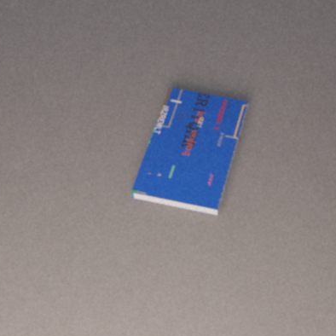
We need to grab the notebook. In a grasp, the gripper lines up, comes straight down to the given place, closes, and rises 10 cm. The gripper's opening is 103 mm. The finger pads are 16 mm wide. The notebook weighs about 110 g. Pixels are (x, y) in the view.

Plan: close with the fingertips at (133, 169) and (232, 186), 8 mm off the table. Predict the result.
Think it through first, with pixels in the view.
Way in: clear.
The fingers overlap it by 4 mm from their tips.
Width at the pads: 87 mm
Once gripped, the pads press on it head-on.
Weight: about 110 g
Center of mass: (192, 148), 38 mm horizontally from the middle of where it's gripped
The pads can hold that.
Answer: It's held firmly, and lifts cleanly.
